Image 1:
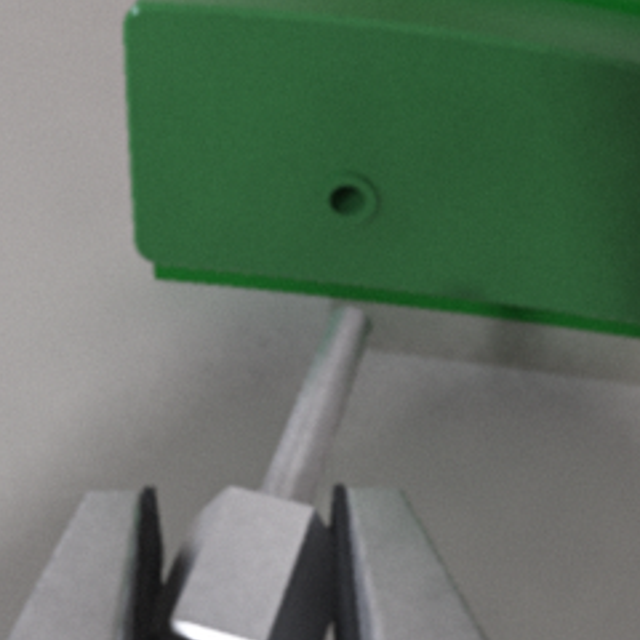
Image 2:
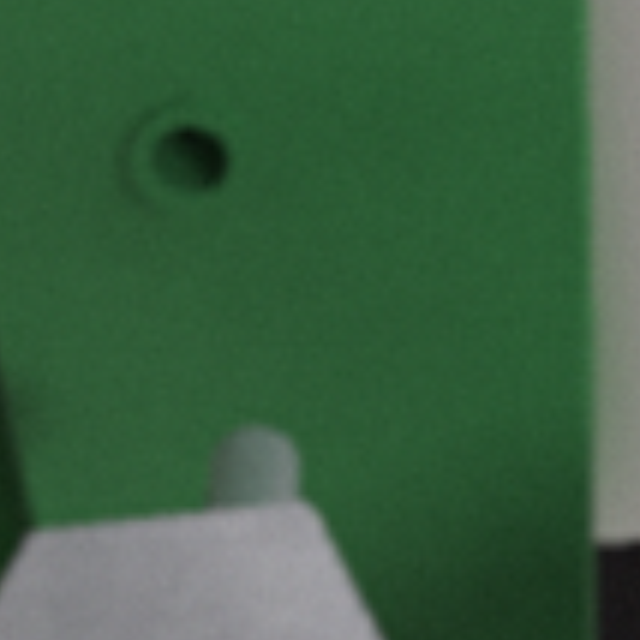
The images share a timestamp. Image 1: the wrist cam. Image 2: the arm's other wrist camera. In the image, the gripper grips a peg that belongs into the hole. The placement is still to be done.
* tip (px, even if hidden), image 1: (352, 320)
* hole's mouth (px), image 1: (347, 200)
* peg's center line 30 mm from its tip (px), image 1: (253, 584)
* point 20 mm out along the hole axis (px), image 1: (338, 304)
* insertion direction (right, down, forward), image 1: [0.12, -0.73, 0.68]
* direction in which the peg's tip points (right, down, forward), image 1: [0.30, -0.70, 0.65]
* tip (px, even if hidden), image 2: (255, 462)
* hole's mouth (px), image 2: (190, 161)
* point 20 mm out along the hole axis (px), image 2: (175, 359)
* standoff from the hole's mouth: 26.9 mm
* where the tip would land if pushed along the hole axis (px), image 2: (259, 175)
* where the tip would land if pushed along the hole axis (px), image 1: (361, 175)
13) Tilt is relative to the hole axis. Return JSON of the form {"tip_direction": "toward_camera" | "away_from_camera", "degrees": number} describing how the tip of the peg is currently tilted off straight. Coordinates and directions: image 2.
{"tip_direction": "away_from_camera", "degrees": 10}
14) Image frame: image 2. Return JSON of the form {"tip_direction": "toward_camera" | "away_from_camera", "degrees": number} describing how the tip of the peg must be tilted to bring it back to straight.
{"tip_direction": "toward_camera", "degrees": 10}
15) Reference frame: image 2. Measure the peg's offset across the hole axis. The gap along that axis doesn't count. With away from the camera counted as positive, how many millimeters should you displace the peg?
-0.7 mm
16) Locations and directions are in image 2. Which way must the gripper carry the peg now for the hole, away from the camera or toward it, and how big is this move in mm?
Toward the camera, 0.7 mm.
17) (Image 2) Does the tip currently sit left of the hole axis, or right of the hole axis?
right
